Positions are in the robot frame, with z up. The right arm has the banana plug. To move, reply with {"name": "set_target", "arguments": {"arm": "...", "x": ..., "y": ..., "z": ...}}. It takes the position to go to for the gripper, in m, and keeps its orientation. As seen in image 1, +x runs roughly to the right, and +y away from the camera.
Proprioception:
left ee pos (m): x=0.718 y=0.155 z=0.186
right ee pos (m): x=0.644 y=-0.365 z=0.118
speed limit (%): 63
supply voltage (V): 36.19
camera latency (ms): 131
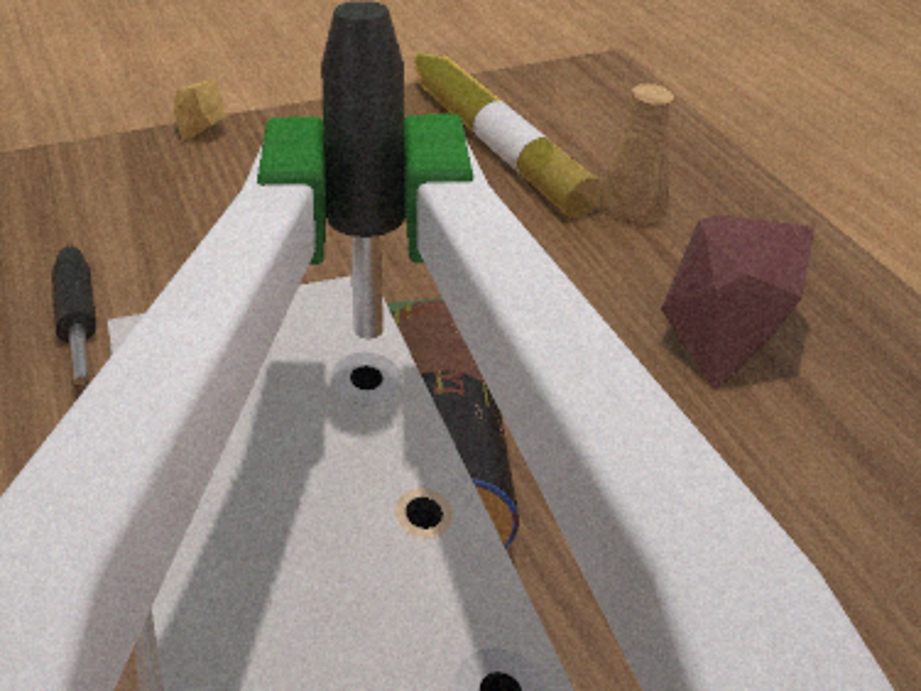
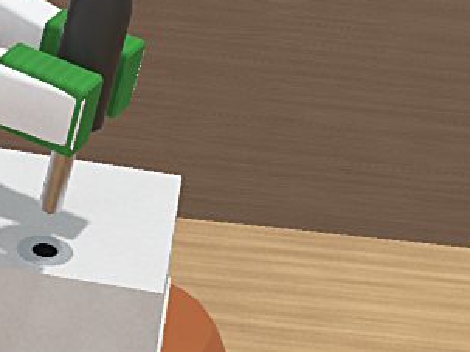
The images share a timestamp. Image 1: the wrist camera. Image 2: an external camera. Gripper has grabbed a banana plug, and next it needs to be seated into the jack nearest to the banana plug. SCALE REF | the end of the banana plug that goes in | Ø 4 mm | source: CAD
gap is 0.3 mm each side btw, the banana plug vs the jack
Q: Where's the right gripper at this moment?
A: x=0.644 y=-0.365 z=0.118
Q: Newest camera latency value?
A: 131 ms
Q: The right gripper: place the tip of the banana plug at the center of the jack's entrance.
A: {"name": "set_target", "arguments": {"arm": "right", "x": 0.644, "y": -0.365, "z": 0.110}}
